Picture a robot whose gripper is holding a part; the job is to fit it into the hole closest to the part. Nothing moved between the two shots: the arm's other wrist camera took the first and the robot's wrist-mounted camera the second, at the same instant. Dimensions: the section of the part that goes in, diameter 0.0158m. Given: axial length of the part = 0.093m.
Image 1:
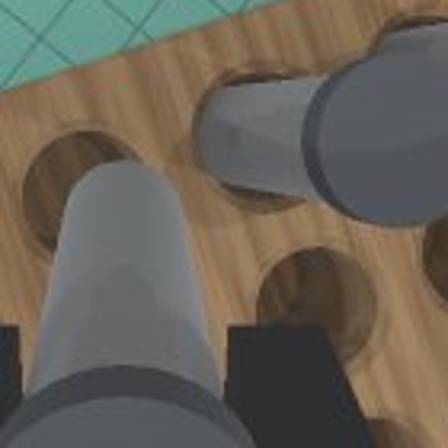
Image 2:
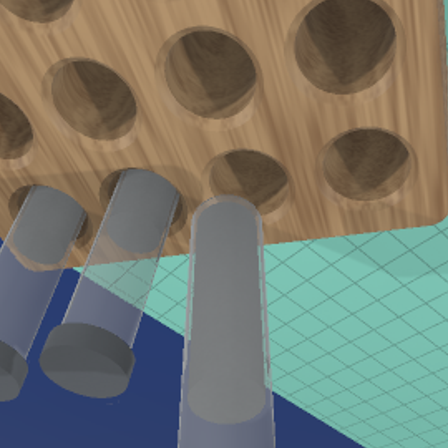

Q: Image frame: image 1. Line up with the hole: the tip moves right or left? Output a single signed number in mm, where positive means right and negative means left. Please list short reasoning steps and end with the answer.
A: Tip at (123, 217), hole at (89, 197)
Gap along the axis ≈ 14.0 mm
Pushed straight in, it lands at (107, 210)
Its miss has a component of 17.5 px right
Scale that way ≈ 6.85 px/mm
Offset = 17.5 / 6.85 = 2.6 mm
Final answer: -2.6

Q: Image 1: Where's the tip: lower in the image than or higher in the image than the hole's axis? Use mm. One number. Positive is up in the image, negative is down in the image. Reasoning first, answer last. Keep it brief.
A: Tip at (123, 217), hole at (89, 197)
Gap along the axis ≈ 14.0 mm
Pushed straight in, it lands at (107, 210)
Its miss has a component of 13.2 px down in the image
Scale that way ≈ 6.91 px/mm
Offset = 13.2 / 6.91 = 1.9 mm
Final answer: -1.9

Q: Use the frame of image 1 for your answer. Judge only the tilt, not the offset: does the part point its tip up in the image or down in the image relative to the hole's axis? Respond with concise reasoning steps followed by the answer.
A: Tip at (123, 217)
50 mm back along its center line: (123, 330)
If it were straight, that would be at (214, 255)
The difference has a component of 74.3 px down in the image
At about 10.49 px/mm, that's 74.3 / 10.49 = 7.1 mm
Its back end leans asin(7.1 / 50) = 8° that way, so its tip points up in the image
Final answer: Up

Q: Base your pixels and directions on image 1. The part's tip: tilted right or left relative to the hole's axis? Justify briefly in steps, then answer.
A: Tip at (123, 217)
50 mm back along its center line: (123, 330)
If it were straight, that would be at (214, 255)
The difference has a component of 87.9 px left
At about 10.33 px/mm, that's 87.9 / 10.33 = 8.5 mm
Its back end leans asin(8.5 / 50) = 10° that way, so its tip points right
Final answer: Right
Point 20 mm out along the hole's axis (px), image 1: (112, 206)
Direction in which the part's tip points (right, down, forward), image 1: [0.00, -0.20, 0.98]
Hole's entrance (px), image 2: (247, 189)
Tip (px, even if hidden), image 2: (226, 223)
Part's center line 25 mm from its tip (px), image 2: (226, 297)
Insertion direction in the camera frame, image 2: [0.17, -0.82, 0.54]
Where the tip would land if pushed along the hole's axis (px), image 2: (236, 182)

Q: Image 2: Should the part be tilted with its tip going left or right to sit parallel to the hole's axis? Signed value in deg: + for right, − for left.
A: 8

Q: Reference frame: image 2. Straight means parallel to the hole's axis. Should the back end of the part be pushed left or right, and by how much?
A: Left, 8°
